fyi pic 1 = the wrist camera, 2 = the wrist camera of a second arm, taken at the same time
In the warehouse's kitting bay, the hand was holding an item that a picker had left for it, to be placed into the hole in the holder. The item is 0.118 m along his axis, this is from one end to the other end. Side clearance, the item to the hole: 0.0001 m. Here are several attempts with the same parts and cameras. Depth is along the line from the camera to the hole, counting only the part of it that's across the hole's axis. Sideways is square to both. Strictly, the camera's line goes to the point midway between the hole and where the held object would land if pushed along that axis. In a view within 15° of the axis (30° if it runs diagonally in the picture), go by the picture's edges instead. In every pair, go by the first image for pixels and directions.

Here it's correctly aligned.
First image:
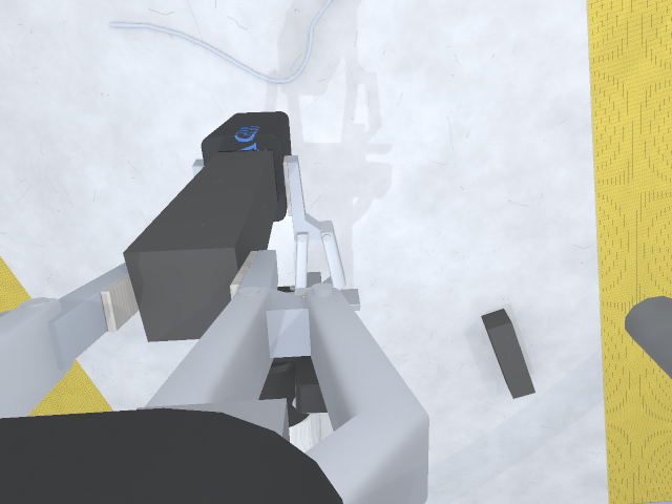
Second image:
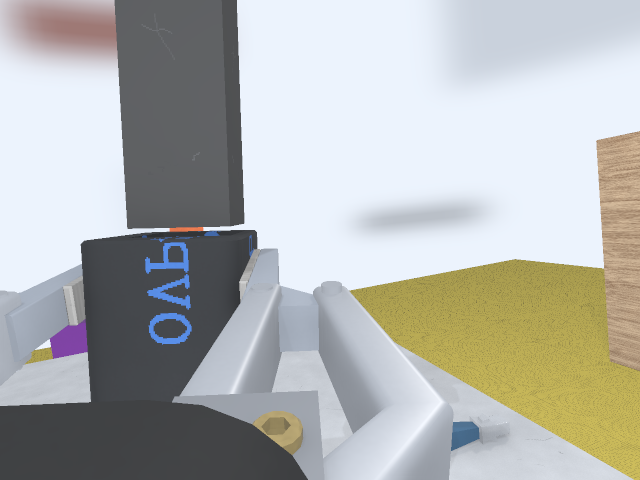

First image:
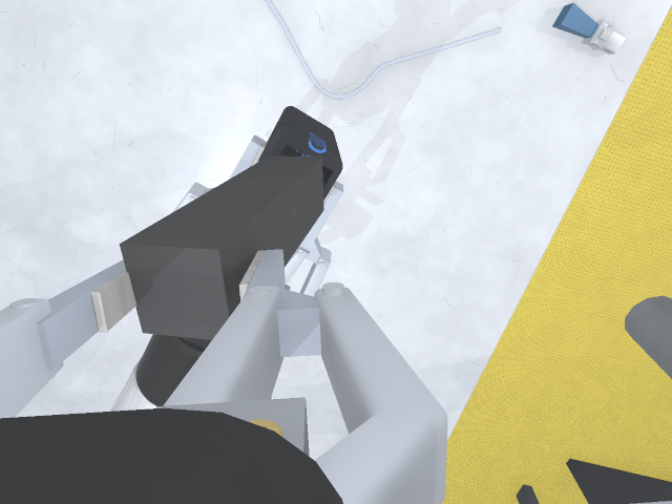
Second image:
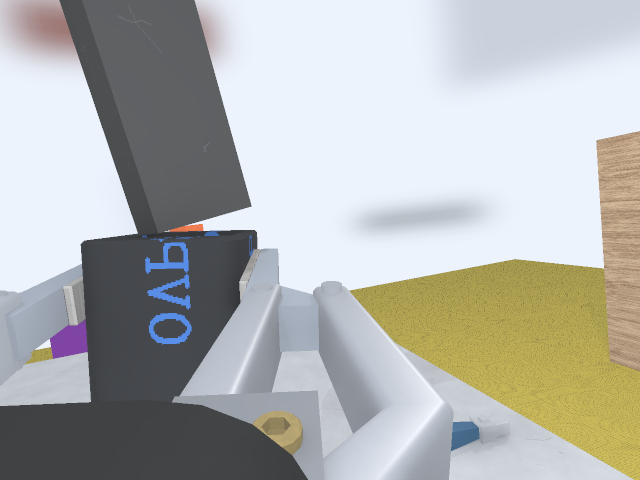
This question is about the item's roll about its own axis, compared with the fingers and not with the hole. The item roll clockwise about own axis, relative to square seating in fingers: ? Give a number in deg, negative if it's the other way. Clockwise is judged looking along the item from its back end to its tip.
0.2

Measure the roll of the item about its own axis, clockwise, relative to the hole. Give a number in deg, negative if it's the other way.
-32.5

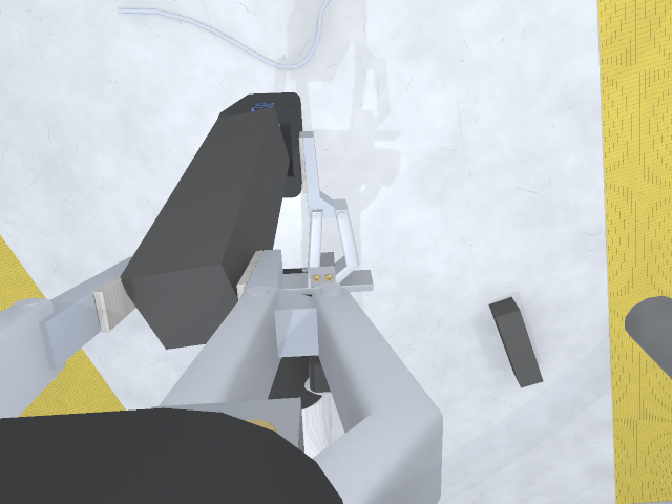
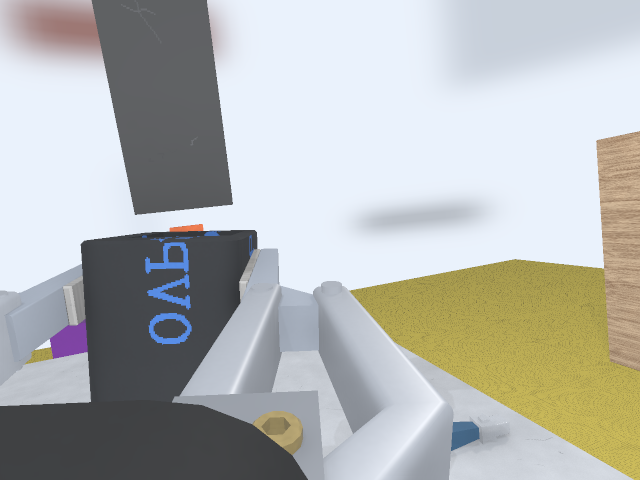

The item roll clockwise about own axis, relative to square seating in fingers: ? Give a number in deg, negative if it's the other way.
-10.4

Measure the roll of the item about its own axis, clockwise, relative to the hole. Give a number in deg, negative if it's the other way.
-9.9

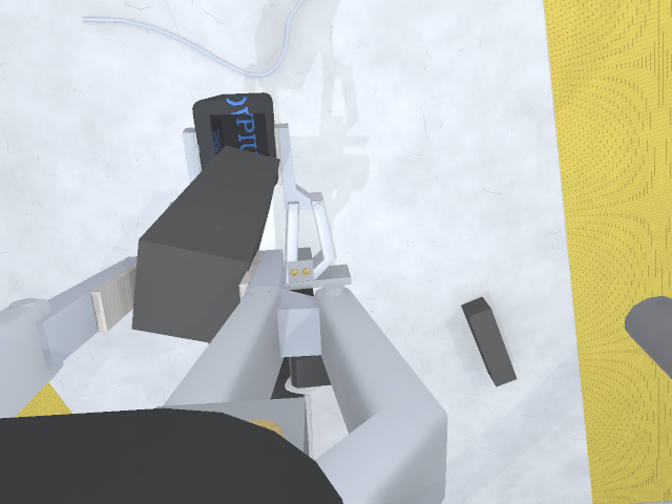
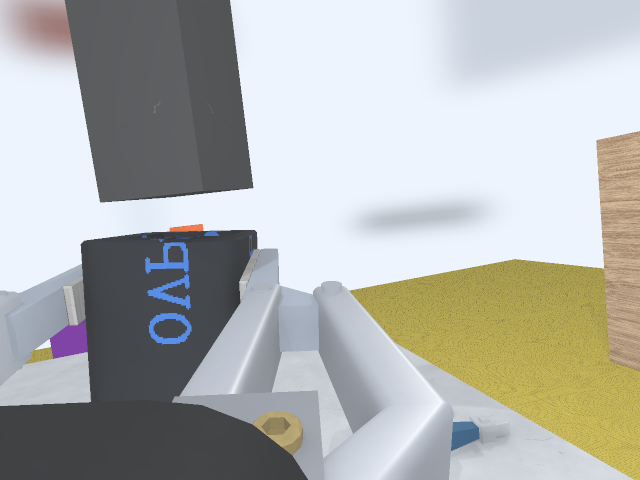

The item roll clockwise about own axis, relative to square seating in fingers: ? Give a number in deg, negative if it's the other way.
16.9

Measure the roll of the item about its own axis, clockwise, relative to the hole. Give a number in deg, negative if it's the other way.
16.9
